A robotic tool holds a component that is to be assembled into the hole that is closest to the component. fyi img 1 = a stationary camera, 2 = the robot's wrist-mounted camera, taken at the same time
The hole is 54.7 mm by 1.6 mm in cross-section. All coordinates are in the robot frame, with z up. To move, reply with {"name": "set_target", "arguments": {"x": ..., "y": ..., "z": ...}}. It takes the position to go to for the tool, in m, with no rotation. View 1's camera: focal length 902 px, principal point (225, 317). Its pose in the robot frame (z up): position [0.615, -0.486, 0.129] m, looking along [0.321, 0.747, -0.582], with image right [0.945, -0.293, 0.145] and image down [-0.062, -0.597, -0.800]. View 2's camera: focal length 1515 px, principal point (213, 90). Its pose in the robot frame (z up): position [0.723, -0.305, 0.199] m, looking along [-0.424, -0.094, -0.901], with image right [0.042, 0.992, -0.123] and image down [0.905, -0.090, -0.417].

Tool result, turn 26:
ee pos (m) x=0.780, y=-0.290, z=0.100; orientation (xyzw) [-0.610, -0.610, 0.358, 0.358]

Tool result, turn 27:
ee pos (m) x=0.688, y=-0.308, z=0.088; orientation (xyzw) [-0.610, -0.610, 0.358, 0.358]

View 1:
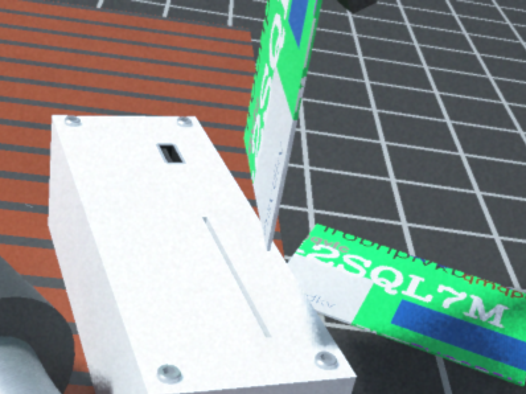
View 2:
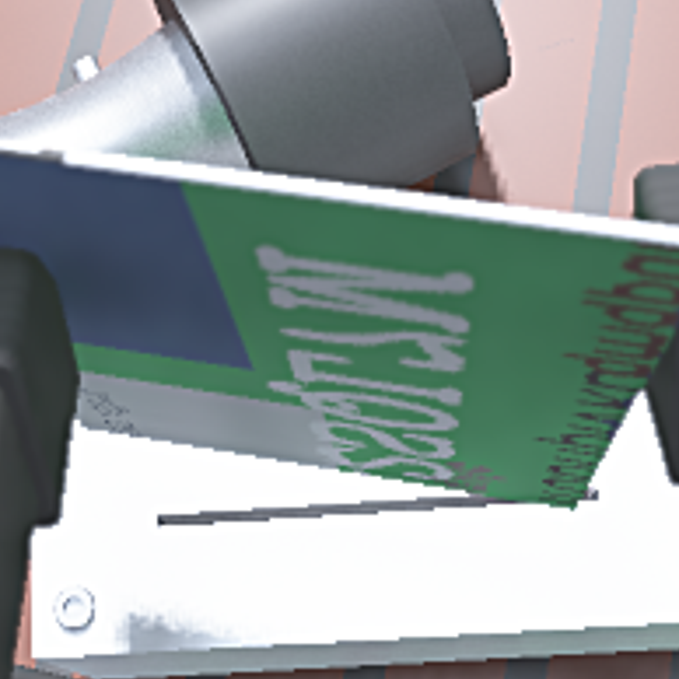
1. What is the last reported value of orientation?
[-0.610, -0.610, 0.358, 0.358]

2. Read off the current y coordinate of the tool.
-0.308 m

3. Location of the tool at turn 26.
x=0.780, y=-0.290, z=0.100

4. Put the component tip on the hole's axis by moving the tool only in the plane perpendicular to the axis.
{"name": "set_target", "arguments": {"x": 0.688, "y": -0.303, "z": 0.088}}
